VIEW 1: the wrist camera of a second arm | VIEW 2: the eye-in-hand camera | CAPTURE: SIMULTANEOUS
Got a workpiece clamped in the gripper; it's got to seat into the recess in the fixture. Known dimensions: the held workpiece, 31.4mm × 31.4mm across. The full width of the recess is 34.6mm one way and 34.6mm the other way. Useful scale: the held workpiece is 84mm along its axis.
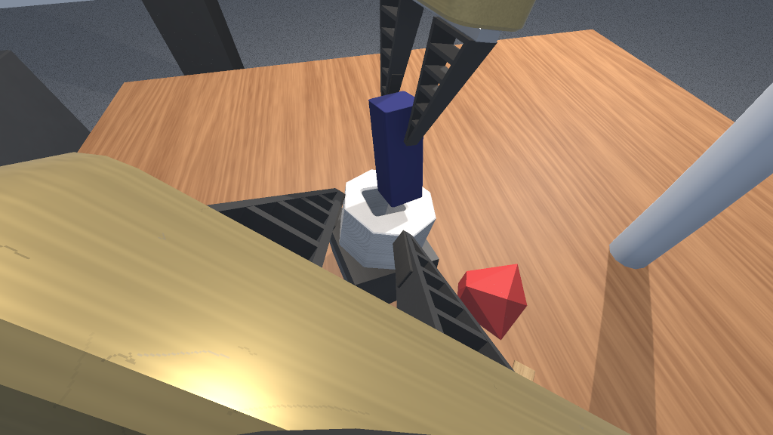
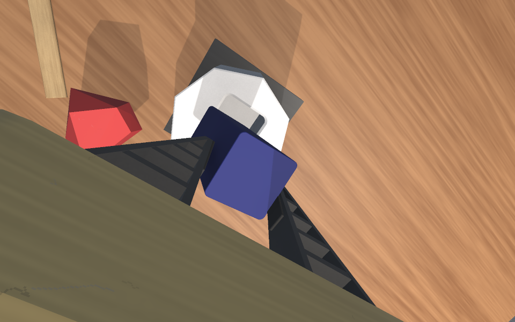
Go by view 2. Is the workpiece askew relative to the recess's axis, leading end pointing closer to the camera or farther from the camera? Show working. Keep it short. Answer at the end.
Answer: Leading end at (218, 135)
50 mm back along its center line: (234, 155)
If it were straight, that would be at (208, 161)
The difference has a component of 11.1 px closer to the camera
At about 1.7 px/mm, that's 11.1 / 1.7 = 6.5 mm
Its rear end leans asin(6.5 / 50) = 7° that way, so its leading end points farther from the camera
Final answer: Farther

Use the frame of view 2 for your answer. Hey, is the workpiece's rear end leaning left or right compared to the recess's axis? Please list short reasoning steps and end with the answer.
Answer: Leading end at (218, 135)
50 mm back along its center line: (234, 155)
If it were straight, that would be at (208, 161)
The difference has a component of 23.4 px right
At about 1.85 px/mm, that's 23.4 / 1.85 = 12.6 mm
Its rear end leans asin(12.6 / 50) = 15° that way, so its leading end points left
Final answer: Right

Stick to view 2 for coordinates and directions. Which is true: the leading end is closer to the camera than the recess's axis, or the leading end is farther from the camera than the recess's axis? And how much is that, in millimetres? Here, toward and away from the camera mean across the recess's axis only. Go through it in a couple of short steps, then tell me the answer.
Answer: View 2: leading end at (218, 135), recess at (235, 125)
View 1: leading end at (399, 193), recess at (384, 199)
Let g be the gap along the axis, d the offset away from view 2's camera, and s the offset to the right in view 2
s ≈ -10.5 mm
In view 2 it looks 8.6 mm out along the axis: 0.26 g + 0.96 d + 0.1 s = 8.6
In view 1 it looks 9.2 mm out along the axis: 0.74 g + 0.54 d + 0.4 s = 9.2
Solving: g = 13.4 mm, d = 6.4 mm
Final answer: 6.4 mm farther

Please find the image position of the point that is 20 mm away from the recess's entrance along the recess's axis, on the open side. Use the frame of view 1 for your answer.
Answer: (388, 183)

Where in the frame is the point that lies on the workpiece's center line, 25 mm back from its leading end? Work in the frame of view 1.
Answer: (398, 170)

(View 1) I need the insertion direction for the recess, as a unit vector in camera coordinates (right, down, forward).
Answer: [-0.20, 0.68, 0.71]

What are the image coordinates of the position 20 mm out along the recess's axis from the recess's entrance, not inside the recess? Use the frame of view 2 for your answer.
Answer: (234, 133)

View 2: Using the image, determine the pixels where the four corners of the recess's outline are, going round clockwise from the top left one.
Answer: (228, 93), (267, 119), (242, 155), (204, 132)

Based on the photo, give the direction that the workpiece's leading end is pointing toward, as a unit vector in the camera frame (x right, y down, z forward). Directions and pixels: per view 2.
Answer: [-0.30, -0.31, 0.90]

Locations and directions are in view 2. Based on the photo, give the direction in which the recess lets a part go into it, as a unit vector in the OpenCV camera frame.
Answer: [-0.02, -0.38, 0.93]

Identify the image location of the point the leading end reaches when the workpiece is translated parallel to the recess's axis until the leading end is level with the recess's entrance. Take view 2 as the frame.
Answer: (219, 130)

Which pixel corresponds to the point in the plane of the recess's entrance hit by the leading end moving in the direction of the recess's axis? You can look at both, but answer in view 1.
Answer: (396, 203)

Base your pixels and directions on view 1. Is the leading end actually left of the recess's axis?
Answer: No
